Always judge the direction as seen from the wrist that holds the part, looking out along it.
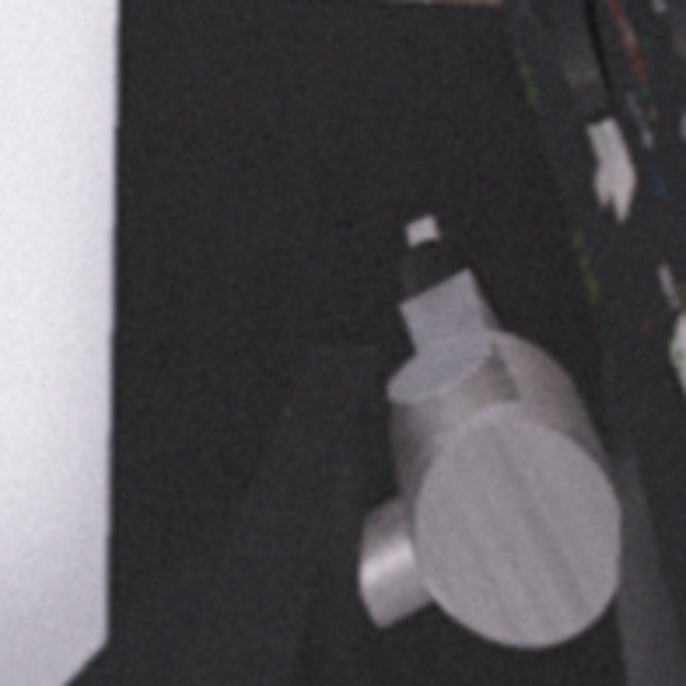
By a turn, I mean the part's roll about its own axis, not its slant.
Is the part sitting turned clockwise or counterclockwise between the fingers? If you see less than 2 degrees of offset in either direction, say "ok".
counterclockwise
